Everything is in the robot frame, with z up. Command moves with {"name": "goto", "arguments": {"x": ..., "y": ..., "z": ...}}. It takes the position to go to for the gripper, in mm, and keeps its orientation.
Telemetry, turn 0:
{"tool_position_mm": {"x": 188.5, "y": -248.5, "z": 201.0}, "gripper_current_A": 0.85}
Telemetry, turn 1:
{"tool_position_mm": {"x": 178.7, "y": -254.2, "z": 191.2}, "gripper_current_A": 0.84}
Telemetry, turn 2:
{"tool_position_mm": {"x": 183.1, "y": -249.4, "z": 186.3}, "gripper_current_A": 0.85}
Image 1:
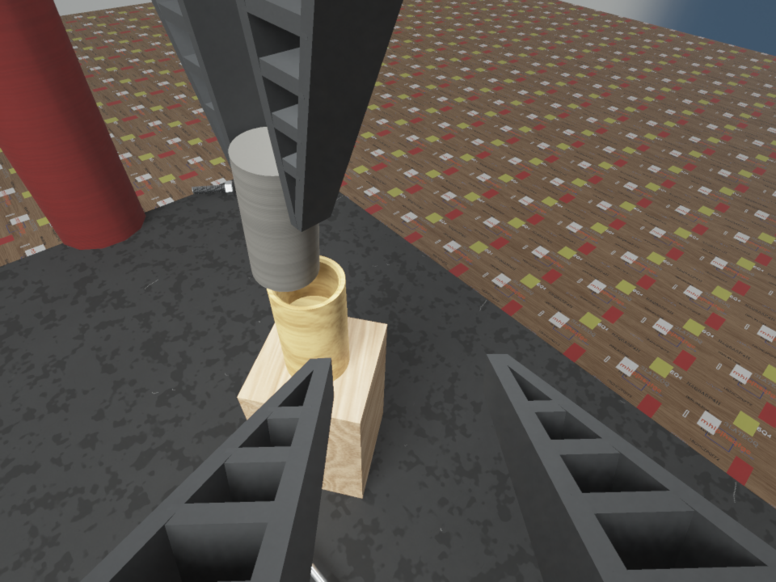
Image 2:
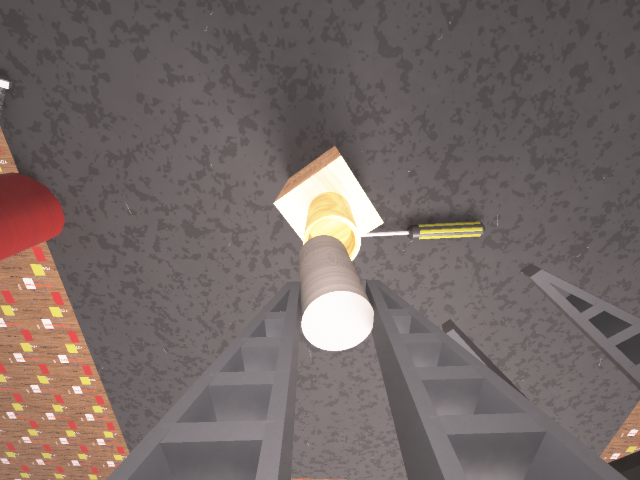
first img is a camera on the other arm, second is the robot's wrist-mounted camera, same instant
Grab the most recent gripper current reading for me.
0.85 A

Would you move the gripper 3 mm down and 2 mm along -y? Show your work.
Now at {"x": 183.1, "y": -249.4, "z": 186.3}
Move by {"x": 0.0, "y": -2.0, "z": -3.0}
x: 183.1 + 0.0 = 183.1
y: -249.4 - 2.0 = -251.4
z: 186.3 - 3.0 = 183.3
Answer: {"name": "goto", "arguments": {"x": 183.1, "y": -251.4, "z": 183.3}}

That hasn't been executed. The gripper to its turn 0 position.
{"name": "goto", "arguments": {"x": 188.5, "y": -248.5, "z": 201.0}}
